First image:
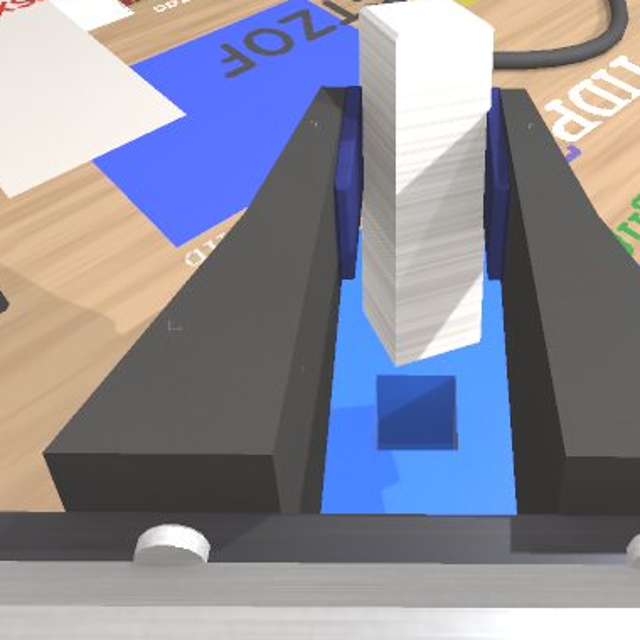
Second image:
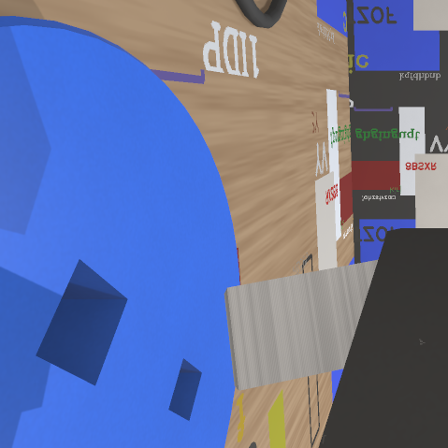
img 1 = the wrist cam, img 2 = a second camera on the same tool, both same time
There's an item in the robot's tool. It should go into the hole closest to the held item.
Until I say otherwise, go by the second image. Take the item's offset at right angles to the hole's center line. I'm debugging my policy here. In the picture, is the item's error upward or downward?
Downward
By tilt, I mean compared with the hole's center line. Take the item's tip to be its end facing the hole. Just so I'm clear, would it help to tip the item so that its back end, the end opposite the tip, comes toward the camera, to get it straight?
Yes
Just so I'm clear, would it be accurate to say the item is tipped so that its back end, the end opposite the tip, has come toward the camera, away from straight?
No
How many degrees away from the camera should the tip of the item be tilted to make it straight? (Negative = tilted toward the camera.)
5°
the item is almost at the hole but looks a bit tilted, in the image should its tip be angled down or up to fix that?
its tip should be angled up.
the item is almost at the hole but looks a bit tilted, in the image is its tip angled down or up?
its tip is angled down.
